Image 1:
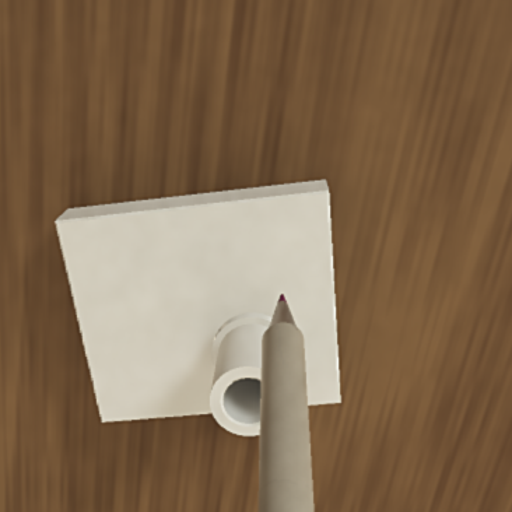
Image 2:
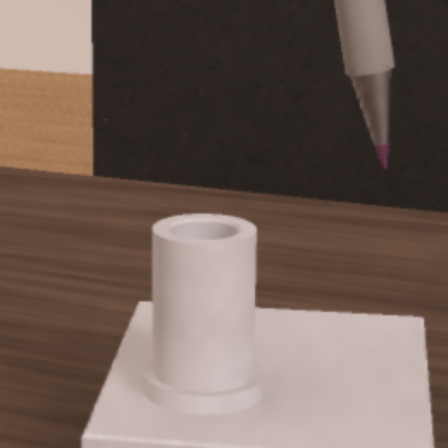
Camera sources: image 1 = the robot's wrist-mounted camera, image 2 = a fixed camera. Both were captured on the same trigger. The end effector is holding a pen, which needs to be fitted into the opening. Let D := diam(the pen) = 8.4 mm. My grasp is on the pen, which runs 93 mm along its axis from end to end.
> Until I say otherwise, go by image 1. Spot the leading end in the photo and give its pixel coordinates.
(282, 295)
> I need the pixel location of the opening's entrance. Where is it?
(248, 402)
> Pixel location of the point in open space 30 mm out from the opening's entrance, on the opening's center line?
(243, 461)
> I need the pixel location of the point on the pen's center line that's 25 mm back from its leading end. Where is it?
(283, 359)
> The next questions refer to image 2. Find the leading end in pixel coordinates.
(385, 168)
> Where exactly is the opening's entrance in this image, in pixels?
(204, 228)
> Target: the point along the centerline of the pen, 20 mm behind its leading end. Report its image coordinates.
(368, 61)
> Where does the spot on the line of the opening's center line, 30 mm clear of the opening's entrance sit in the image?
(205, 80)
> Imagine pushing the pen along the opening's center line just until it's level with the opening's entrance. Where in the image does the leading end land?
(381, 254)
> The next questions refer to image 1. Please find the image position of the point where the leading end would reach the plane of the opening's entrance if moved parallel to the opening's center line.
(281, 272)
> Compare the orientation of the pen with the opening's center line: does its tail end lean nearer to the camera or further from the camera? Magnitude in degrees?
10° further
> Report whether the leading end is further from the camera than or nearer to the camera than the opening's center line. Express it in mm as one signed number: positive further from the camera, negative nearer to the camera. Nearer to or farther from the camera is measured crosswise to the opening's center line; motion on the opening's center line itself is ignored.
-34.8
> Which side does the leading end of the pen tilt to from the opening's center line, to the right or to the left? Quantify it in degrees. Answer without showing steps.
1° left
